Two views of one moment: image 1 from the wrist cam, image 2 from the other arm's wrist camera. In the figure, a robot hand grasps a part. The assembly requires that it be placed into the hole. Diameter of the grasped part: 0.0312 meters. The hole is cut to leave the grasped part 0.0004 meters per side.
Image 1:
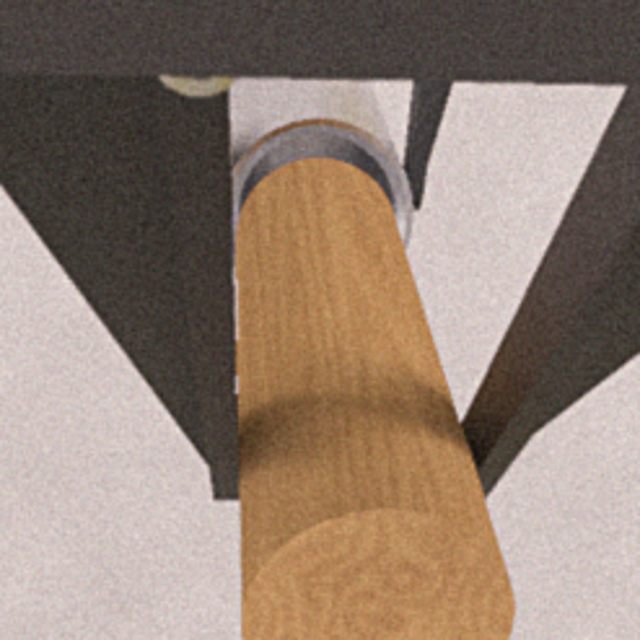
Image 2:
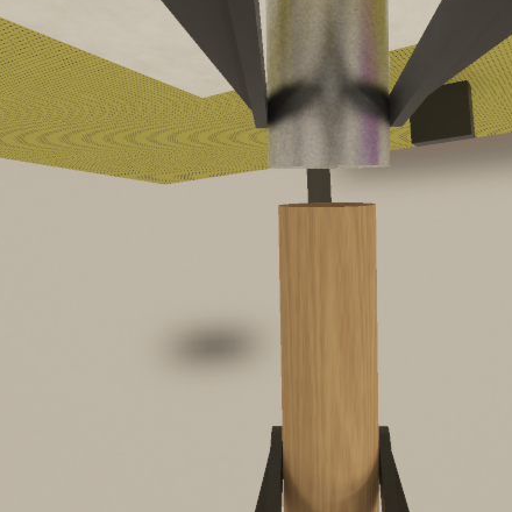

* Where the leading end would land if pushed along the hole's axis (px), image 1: (313, 220)
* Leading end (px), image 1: (317, 242)
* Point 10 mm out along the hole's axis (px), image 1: (320, 239)
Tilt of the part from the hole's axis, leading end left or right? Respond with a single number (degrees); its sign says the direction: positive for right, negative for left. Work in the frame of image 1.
0
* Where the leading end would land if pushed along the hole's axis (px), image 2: (326, 167)
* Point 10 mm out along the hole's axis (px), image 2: (329, 198)
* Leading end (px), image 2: (326, 204)
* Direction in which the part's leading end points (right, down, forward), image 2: [-0.02, -1.00, -0.03]
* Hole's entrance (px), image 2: (328, 167)
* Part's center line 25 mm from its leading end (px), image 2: (328, 282)
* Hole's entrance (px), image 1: (317, 220)
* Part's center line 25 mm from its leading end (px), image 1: (325, 295)
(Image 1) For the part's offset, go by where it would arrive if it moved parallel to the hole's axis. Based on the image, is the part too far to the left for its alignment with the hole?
Yes
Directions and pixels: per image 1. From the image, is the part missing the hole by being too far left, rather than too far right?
Yes
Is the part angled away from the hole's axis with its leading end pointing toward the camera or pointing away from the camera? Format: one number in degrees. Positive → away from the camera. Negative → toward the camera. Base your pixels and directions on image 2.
0
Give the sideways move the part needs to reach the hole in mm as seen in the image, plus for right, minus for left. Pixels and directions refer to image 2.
+1 mm
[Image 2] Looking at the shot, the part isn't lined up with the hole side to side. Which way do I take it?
Right
